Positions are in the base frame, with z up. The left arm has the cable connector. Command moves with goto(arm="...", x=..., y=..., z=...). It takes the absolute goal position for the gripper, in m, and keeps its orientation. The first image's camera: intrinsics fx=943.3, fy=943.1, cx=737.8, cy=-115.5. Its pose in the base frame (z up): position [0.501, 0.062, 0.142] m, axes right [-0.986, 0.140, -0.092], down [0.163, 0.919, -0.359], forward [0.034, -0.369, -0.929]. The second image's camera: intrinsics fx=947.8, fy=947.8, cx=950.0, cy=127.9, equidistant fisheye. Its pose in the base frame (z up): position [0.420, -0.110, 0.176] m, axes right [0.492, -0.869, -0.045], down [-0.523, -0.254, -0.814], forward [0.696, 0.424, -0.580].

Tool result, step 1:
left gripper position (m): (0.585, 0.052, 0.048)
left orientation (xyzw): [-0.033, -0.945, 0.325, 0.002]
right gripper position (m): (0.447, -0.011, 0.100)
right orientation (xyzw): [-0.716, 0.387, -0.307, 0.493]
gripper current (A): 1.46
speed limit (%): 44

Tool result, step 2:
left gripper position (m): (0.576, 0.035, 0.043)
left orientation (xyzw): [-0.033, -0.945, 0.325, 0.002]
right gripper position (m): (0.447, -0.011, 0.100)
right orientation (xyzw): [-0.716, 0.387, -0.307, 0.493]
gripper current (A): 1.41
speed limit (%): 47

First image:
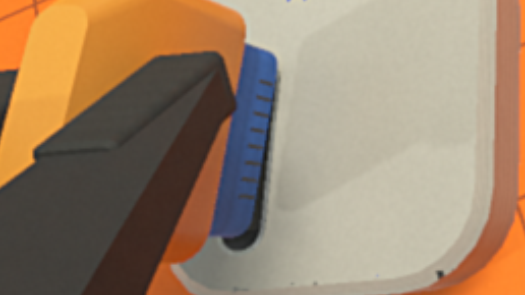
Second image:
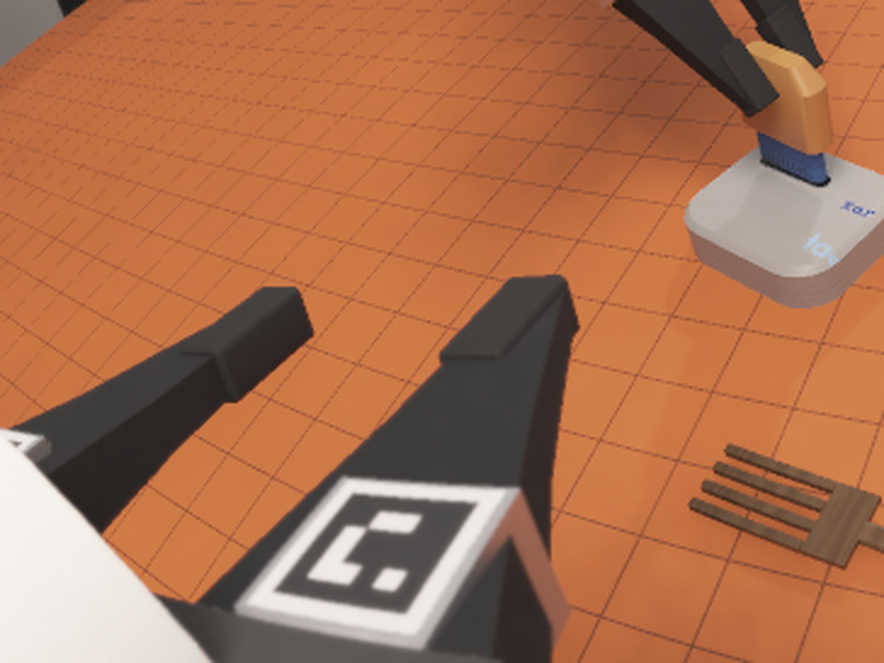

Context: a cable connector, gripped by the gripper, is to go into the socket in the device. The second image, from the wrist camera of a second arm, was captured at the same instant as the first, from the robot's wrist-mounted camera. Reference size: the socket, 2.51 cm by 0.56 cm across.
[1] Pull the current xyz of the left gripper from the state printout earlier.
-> (0.576, 0.035, 0.043)

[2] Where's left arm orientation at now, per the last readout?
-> [-0.033, -0.945, 0.325, 0.002]

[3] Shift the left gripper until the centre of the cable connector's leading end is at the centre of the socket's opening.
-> goto(arm="left", x=0.578, y=0.036, z=0.040)
